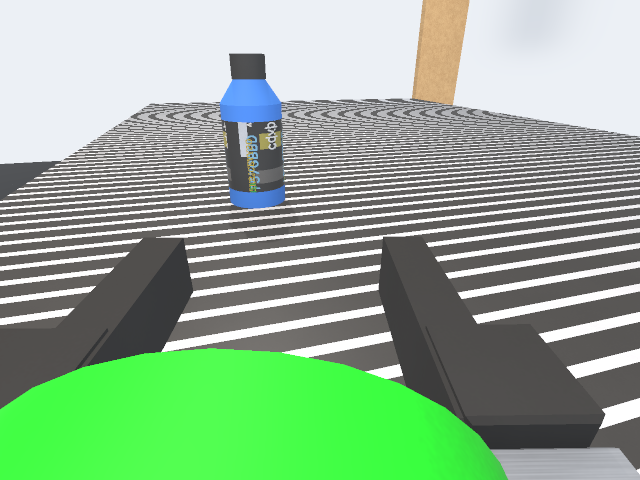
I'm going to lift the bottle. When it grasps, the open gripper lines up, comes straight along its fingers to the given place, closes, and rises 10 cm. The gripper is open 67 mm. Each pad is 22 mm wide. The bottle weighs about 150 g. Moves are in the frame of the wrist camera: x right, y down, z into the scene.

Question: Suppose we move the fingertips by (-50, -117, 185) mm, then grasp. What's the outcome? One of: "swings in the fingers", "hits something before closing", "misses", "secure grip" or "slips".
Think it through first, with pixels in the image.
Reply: Open fingertips: (210, 115) and (287, 115)
Their height above the table: 74 mm
Way in: clear.
The fingers overlap it by 32 mm from their tips.
Width at the pads: 51 mm
Once gripped, the pads press on it head-on.
Weight: about 150 g
Center of mass: (253, 143)
The pads can hold that.
Answer: secure grip

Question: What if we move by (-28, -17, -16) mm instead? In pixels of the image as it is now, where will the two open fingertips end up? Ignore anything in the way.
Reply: (79, 211) and (298, 211)

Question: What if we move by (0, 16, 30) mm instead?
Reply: (214, 296) and (368, 295)

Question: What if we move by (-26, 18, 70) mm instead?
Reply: (189, 287) and (311, 286)
